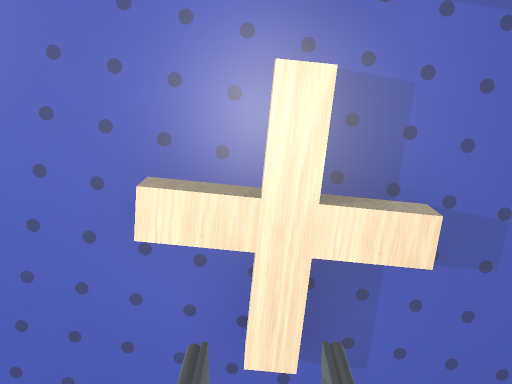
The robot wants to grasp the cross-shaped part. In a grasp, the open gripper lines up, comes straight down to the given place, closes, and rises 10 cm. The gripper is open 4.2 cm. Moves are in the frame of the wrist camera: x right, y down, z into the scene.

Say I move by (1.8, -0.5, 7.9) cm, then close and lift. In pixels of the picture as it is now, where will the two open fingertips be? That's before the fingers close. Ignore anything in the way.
(257, 303) and (335, 302)

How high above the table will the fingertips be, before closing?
1.3 cm

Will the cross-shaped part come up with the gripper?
No.

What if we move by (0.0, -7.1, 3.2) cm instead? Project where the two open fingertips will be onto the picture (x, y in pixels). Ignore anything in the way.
(216, 179) and (311, 178)
